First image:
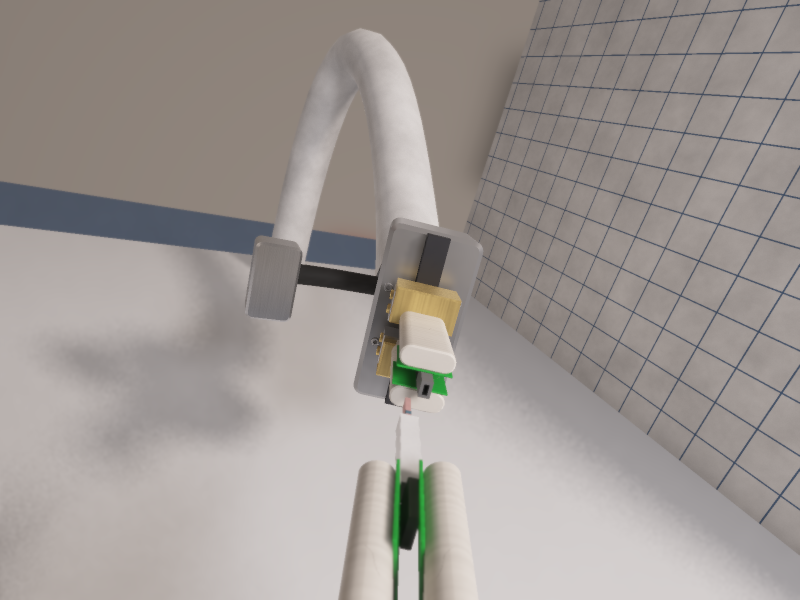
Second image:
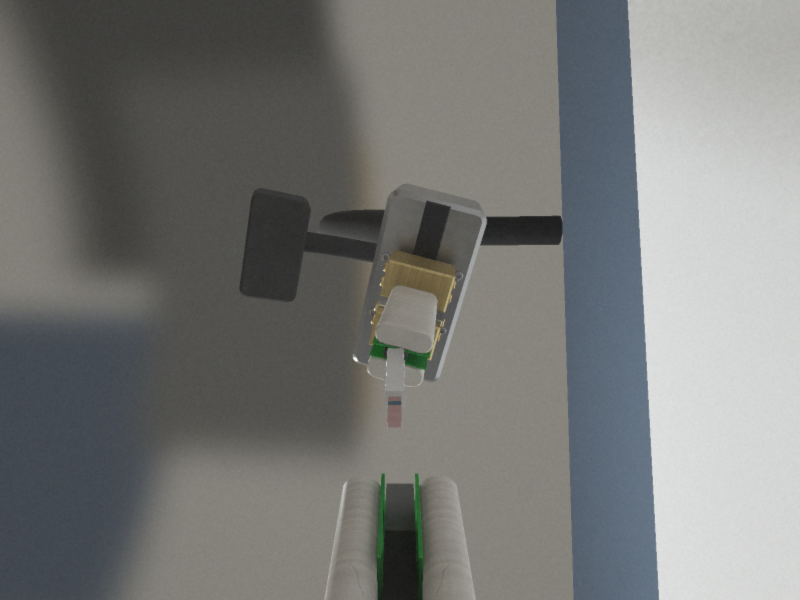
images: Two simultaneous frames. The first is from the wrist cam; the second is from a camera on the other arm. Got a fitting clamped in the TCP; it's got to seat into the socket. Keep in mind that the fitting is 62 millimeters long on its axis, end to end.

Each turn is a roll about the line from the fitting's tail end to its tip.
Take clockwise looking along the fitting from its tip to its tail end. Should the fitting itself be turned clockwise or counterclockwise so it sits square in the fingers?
clockwise

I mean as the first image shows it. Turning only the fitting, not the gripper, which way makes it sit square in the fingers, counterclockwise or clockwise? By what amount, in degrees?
counterclockwise, 13.8 degrees
